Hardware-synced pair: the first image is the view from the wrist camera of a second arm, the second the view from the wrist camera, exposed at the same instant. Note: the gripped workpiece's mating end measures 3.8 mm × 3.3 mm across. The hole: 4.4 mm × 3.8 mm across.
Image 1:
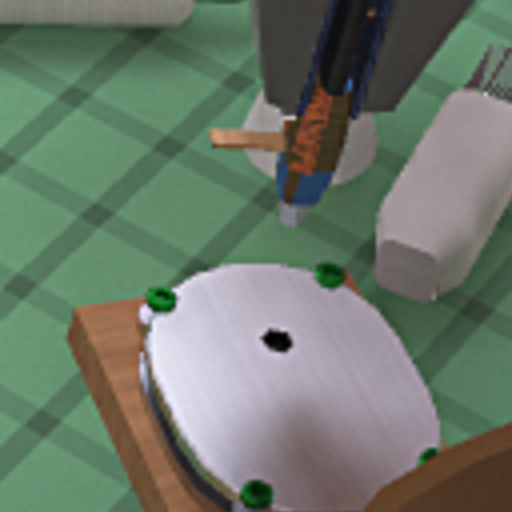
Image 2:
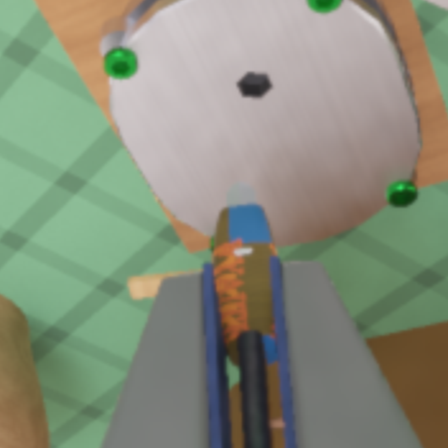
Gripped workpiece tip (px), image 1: (288, 221)
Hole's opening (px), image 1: (277, 341)
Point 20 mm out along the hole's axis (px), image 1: (311, 229)
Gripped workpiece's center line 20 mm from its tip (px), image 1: (325, 95)
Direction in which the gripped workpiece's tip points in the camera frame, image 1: [-0.14, 0.57, 0.81]
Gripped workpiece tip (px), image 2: (240, 187)
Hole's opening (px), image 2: (254, 85)
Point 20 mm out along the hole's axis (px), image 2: (264, 206)
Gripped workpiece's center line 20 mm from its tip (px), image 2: (250, 329)
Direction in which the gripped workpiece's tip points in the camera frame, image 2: [-0.04, -0.80, 0.60]
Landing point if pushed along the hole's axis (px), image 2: (232, 72)
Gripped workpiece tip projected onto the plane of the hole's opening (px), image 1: (257, 327)

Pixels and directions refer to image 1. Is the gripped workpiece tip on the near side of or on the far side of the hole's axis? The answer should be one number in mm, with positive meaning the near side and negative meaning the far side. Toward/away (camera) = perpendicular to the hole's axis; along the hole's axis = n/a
-1

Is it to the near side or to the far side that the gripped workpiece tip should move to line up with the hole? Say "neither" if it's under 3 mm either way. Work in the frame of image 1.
neither

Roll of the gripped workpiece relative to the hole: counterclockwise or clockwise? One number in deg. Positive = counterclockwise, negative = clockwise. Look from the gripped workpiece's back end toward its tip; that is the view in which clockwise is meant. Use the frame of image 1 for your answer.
-14
